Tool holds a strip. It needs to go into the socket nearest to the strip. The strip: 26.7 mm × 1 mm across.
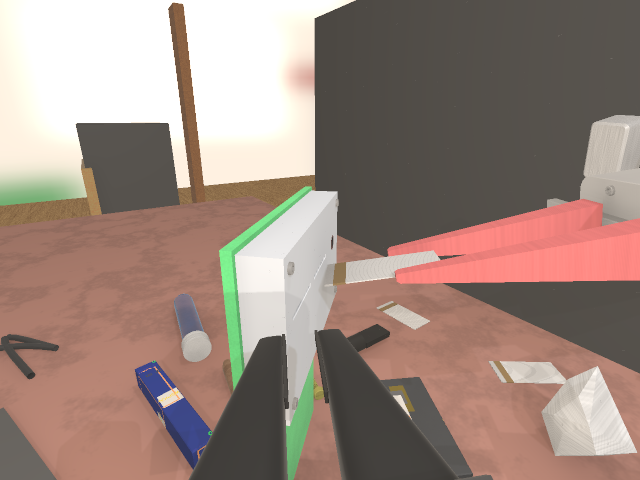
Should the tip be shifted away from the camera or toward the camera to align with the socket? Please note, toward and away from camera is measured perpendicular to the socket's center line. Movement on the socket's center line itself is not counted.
Toward

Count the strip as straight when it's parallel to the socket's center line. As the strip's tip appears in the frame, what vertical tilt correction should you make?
Tip tilted up

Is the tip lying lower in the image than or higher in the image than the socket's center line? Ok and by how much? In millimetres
Lower, 4.2 mm

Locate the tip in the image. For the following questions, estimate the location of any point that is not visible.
(326, 274)

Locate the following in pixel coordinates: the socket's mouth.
(320, 265)

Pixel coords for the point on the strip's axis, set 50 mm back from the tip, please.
(427, 261)

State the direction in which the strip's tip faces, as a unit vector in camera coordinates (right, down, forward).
[-0.98, 0.14, 0.12]

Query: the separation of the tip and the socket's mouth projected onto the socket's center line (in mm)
1.9 mm

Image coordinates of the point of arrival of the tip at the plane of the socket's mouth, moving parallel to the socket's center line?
(322, 274)

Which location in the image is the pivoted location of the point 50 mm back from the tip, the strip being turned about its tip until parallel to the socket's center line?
(429, 283)

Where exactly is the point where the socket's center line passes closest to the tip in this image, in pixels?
(324, 266)
